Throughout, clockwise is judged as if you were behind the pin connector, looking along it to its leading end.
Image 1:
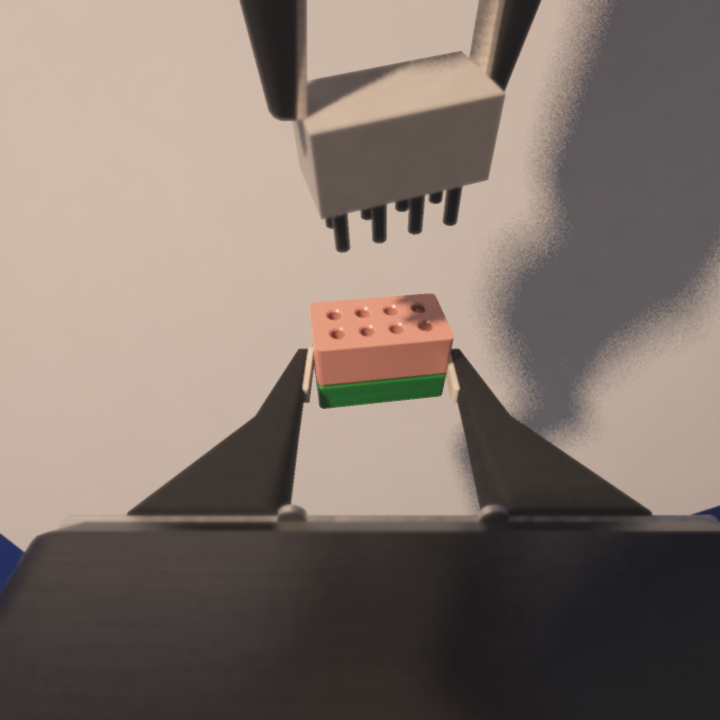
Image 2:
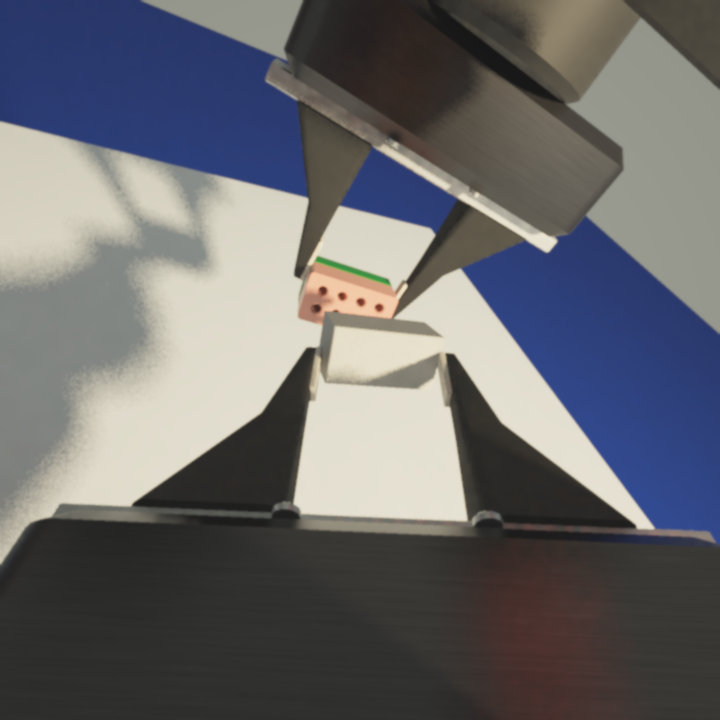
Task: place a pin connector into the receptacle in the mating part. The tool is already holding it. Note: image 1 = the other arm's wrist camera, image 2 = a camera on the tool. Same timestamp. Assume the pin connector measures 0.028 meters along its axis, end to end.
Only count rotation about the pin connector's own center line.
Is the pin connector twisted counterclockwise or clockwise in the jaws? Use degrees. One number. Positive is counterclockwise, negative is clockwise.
-8

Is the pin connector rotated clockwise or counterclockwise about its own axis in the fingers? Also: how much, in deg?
8° clockwise
